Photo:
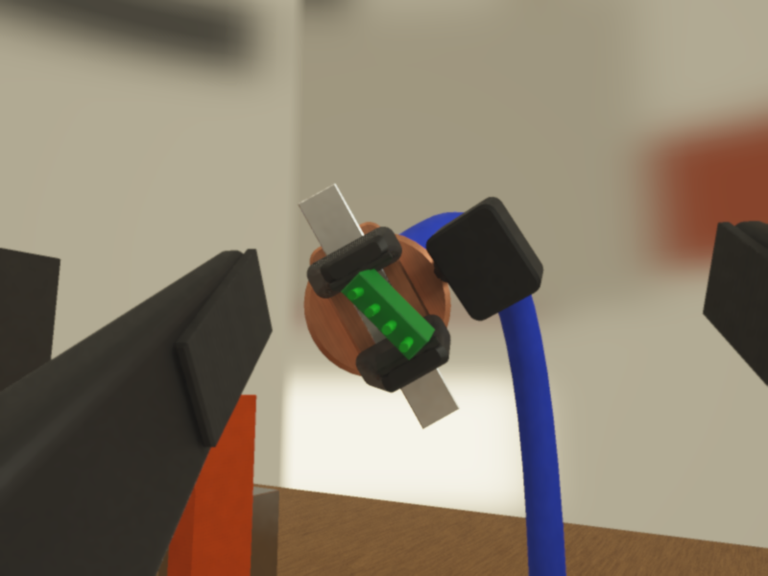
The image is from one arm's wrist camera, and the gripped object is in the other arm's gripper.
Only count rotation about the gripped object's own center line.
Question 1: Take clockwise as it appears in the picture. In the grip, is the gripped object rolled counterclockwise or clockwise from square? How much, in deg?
Counterclockwise, 16 deg

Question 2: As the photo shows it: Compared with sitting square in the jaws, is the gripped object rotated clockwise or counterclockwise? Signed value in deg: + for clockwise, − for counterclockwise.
-16
